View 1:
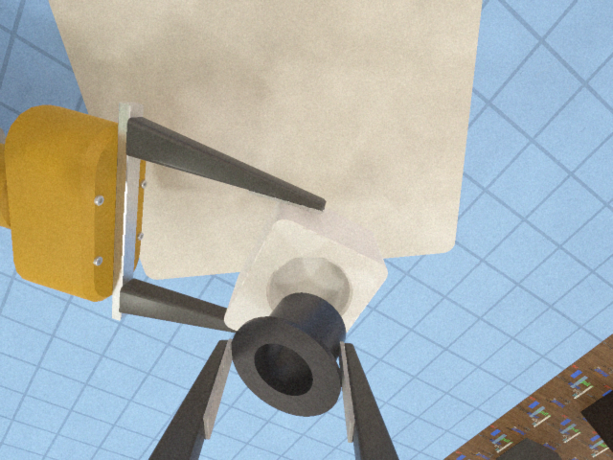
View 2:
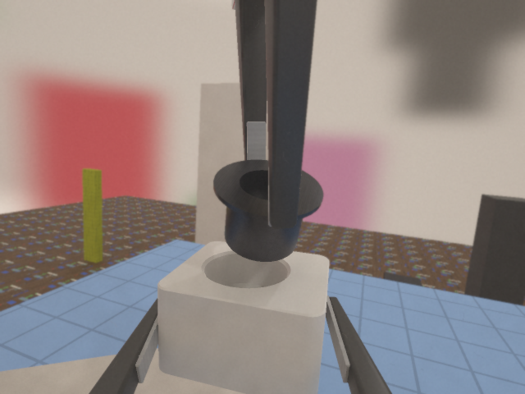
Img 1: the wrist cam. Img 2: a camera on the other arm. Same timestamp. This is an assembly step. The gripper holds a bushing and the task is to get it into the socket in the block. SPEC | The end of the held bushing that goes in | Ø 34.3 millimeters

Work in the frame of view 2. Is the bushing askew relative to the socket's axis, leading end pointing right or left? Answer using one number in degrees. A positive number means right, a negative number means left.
-4
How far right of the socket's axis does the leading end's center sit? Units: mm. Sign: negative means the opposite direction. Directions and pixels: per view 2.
6
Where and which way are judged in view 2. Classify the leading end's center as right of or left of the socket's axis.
Right
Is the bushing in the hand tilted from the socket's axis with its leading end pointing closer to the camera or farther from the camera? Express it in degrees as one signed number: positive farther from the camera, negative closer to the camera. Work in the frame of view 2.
21
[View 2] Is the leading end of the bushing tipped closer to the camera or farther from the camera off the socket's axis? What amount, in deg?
Farther, 21°
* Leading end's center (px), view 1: (309, 325)
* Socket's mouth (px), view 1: (309, 293)
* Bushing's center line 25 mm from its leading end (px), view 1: (286, 364)
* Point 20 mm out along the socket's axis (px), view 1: (309, 321)
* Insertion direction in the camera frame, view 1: [0.00, -0.42, 0.91]
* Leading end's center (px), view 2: (261, 235)
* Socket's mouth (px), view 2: (246, 266)
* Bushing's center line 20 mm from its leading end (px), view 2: (266, 200)
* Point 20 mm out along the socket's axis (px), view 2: (248, 225)
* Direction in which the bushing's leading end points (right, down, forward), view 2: [-0.12, 0.84, 0.53]
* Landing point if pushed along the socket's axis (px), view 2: (259, 265)
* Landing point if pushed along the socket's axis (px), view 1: (309, 304)
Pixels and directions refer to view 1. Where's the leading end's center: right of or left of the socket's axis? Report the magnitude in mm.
0 mm
